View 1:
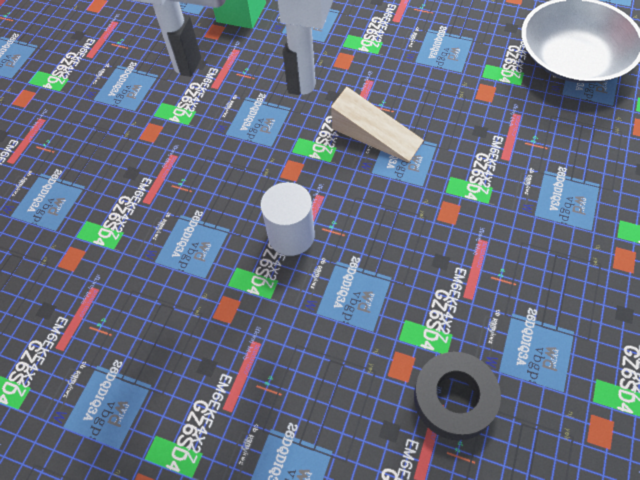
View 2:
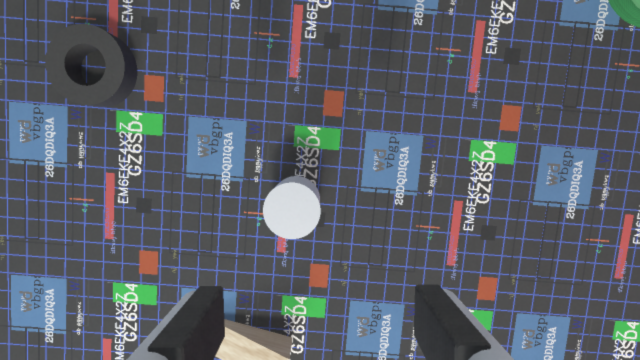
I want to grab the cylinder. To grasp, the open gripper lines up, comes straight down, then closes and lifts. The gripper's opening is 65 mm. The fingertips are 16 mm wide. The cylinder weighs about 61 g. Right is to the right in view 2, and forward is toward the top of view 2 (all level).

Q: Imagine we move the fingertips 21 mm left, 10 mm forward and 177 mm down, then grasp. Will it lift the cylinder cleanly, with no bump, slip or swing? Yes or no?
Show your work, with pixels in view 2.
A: Open fingertips: (256, 199) and (332, 199)
Their height above the table: 4 mm
Way in: clear.
The fingers overlap it by 47 mm from their tips.
Width at the pads: 40 mm
Once gripped, the pads press on it head-on.
Weight: about 61 g
Center of mass: (294, 204), 1 mm horizontally from the middle of where it's gripped
The pads can hold that.
Answer: Yes

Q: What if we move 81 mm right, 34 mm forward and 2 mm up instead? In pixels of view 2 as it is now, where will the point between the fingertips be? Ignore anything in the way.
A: (565, 213)

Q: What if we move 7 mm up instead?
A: (319, 321)

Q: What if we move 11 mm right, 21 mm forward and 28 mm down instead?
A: (345, 230)

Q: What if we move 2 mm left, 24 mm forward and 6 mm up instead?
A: (314, 249)

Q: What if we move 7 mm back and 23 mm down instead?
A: (319, 301)

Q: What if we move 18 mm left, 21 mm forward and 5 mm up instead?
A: (263, 257)

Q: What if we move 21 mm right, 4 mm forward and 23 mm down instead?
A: (371, 275)
